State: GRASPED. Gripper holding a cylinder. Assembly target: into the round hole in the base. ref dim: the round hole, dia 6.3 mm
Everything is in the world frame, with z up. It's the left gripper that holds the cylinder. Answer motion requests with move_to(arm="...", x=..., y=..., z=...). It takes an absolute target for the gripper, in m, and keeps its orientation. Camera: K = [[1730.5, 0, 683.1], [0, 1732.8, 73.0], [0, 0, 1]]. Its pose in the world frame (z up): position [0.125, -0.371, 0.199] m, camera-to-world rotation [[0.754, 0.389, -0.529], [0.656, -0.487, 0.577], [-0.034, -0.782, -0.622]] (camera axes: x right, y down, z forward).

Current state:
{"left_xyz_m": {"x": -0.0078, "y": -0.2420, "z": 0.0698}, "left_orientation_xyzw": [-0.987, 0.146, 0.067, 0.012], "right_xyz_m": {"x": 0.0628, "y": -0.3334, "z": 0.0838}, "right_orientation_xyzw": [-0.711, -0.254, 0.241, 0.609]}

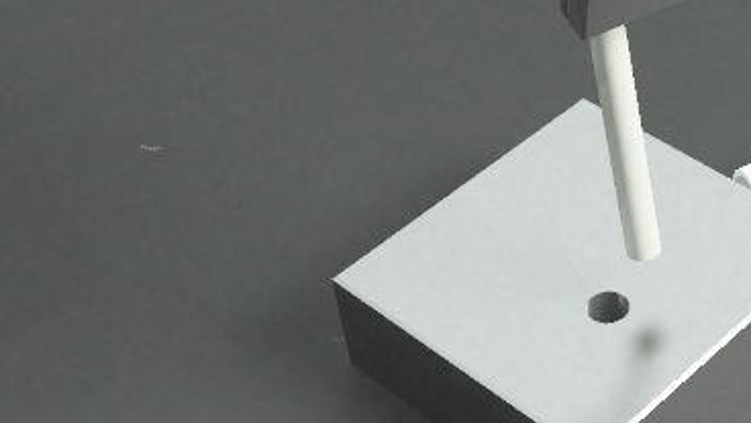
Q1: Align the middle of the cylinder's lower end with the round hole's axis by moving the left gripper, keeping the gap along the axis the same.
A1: move_to(arm="left", x=-0.0108, y=-0.2470, z=0.0698)
